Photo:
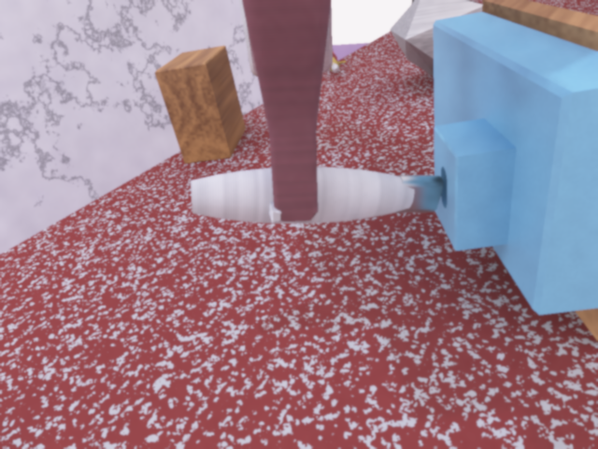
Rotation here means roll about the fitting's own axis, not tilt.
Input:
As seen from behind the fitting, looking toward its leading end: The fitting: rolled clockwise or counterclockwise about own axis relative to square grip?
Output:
clockwise
